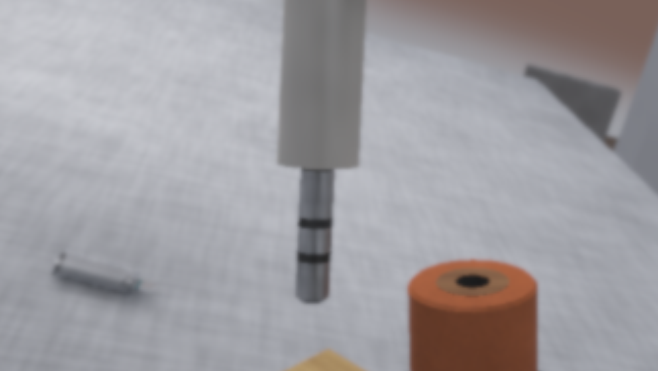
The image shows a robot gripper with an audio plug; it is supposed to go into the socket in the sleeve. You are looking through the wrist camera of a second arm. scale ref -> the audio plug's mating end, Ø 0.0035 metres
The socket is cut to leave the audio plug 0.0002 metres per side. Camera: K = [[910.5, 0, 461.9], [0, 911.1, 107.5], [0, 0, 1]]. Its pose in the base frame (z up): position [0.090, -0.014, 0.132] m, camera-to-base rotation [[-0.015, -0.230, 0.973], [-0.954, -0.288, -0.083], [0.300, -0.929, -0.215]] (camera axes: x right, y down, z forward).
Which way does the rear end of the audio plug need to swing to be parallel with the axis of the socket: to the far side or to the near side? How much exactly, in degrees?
Near side, 9°
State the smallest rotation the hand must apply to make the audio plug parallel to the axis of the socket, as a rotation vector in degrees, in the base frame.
[-4, -9, 3]
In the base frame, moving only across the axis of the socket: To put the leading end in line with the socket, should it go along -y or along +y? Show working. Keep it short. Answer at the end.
Move right ≈ 17.0 mm, along [0.07, -0.95, 0.31]
Move to the far side ≈ 4.6 mm, along [1.00, 0.06, -0.05]
y: 17.0 × -0.95 + 4.6 × 0.06 = -15.9 mm
Answer: -y
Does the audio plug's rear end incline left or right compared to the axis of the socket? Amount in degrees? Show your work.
Leading end at (312, 300)
20 mm back along its center line: (320, 106)
If it were straight, that would be at (302, 109)
The difference has a component of 15.5 px right
At about 10.1 px/mm, that's 15.5 / 10.1 = 1.5 mm
Its rear end leans asin(1.5 / 20) = 4° that way, so its leading end points left
Answer: Right, 4°
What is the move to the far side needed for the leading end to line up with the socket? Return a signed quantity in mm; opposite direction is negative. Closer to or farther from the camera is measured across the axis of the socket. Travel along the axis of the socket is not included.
+4.6
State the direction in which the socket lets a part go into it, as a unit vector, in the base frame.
[-0.03, -0.31, -0.95]
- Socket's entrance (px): (472, 281)
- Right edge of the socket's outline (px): (490, 280)
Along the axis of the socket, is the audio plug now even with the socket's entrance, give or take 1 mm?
Yes
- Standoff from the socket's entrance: 0.6 mm
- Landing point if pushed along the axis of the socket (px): (312, 306)
